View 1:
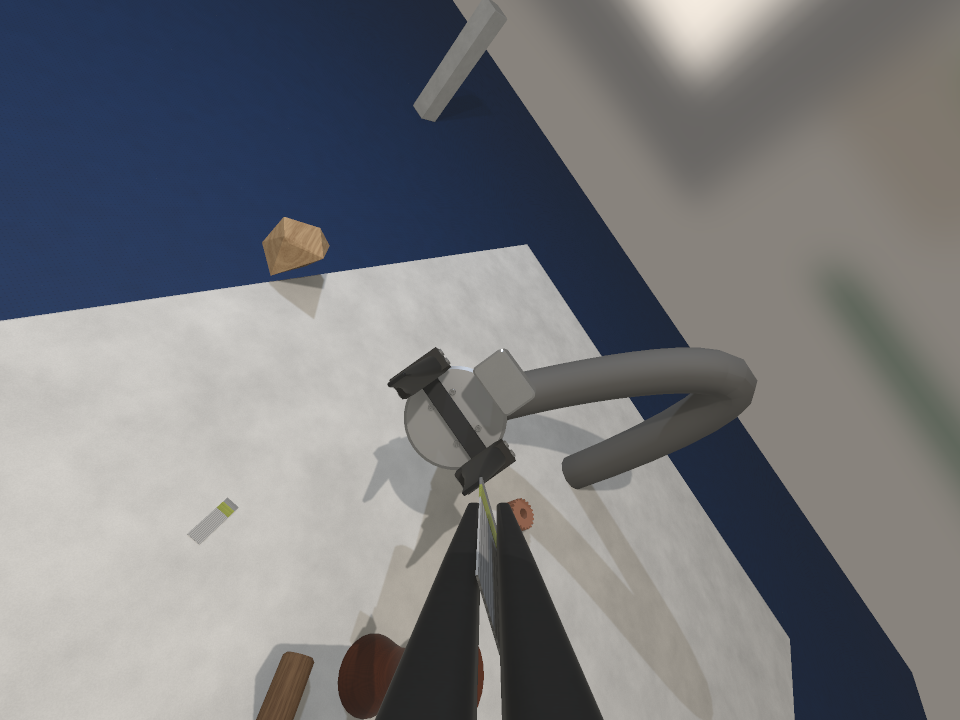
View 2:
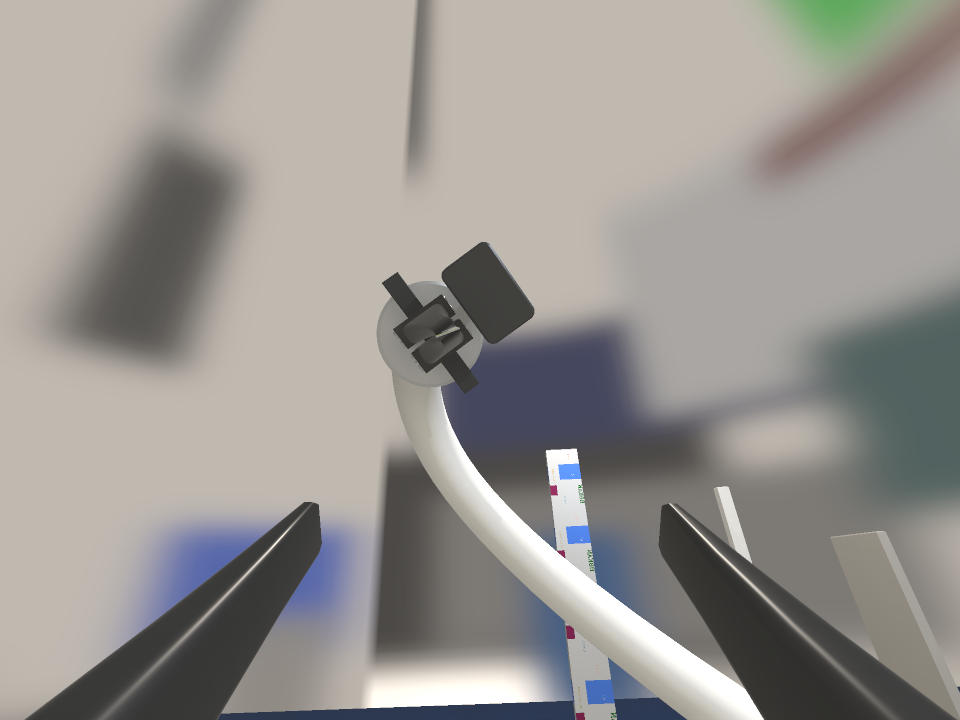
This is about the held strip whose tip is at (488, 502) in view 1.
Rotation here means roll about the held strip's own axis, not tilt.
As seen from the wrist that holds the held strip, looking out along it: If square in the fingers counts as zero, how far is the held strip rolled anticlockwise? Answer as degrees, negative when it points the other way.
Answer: +16

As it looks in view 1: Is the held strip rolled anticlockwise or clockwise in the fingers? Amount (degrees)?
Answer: Anticlockwise, 16 degrees

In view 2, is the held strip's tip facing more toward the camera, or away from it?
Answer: Toward

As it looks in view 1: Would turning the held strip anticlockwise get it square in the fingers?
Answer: No
